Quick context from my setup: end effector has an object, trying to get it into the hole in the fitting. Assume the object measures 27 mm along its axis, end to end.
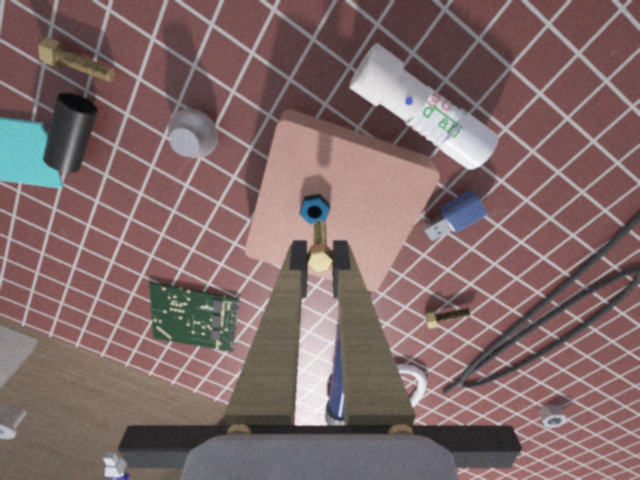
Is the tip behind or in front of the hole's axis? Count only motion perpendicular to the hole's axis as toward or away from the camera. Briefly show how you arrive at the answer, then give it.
Tip at (320,225), hole at (314,212)
Gap along the axis ≈ 7.6 mm
Pushed straight in, it lands at (320,217)
Its miss has a component of 4.4 px away from the viewer
Scale that way ≈ 1.88 px/mm
Offset = 4.4 / 1.88 = 2.3 mm
Answer: Behind
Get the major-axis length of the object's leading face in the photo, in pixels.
13 px
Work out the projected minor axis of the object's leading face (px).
11 px
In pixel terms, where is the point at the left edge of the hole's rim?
(306,211)
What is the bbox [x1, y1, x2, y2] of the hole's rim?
[306, 205, 322, 219]
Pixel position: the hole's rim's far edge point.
(313,219)
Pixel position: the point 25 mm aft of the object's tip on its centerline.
(320,259)
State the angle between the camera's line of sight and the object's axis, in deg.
32 degrees
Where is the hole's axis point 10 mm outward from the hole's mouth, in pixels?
(313,223)
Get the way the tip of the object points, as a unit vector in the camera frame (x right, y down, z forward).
[0.00, -0.56, 0.83]
